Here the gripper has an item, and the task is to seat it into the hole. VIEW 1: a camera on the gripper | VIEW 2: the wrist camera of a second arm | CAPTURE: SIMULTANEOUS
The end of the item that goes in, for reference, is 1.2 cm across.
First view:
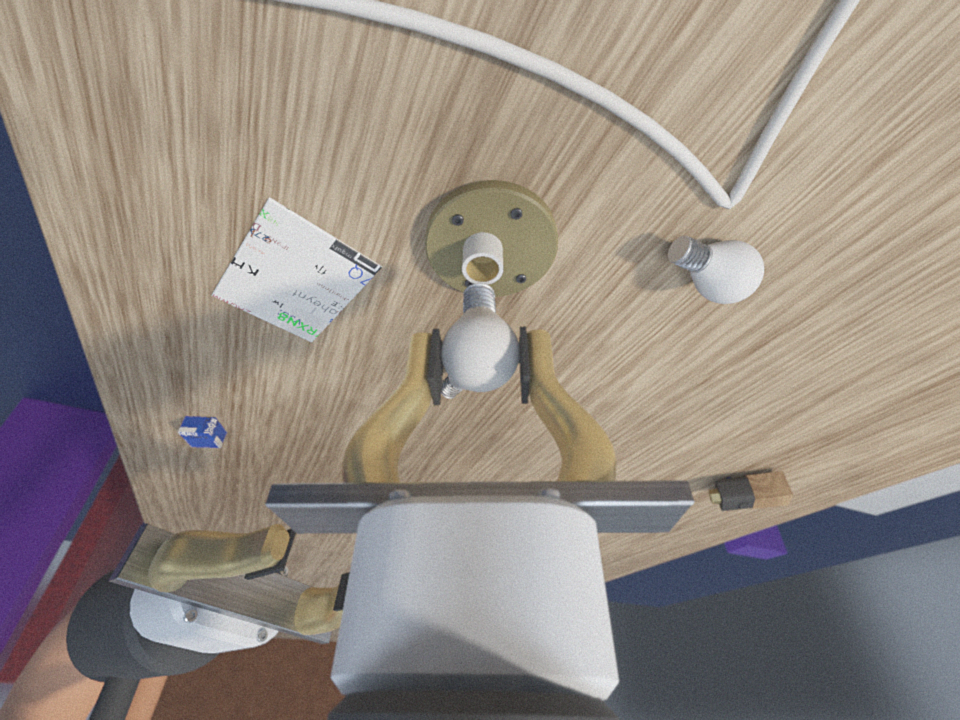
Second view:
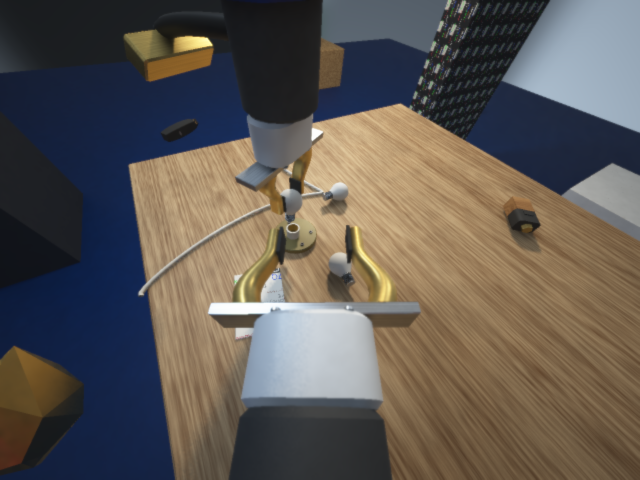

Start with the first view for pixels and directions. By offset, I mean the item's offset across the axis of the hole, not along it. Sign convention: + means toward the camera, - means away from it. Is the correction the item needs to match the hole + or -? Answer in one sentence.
The correction is -.
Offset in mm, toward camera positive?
2.6 mm
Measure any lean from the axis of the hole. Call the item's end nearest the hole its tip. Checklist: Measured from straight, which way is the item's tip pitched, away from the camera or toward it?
The tip is pitched 2° toward the camera.
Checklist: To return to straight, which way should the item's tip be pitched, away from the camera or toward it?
The tip should be pitched 2° away from the camera.
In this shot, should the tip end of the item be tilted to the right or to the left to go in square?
It should be tilted to the right.
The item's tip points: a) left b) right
a
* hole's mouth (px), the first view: [482, 269]
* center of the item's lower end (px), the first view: [478, 293]
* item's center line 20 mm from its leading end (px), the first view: [480, 335]
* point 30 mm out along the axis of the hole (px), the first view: [482, 324]
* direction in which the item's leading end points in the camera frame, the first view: [-0.02, -0.81, 0.59]
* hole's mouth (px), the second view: [292, 228]
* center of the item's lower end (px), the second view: [290, 218]
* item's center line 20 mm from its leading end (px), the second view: [290, 206]
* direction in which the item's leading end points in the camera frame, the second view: [-0.10, 0.60, 0.79]
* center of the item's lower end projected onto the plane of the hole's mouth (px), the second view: [290, 227]
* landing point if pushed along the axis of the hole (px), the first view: [479, 264]
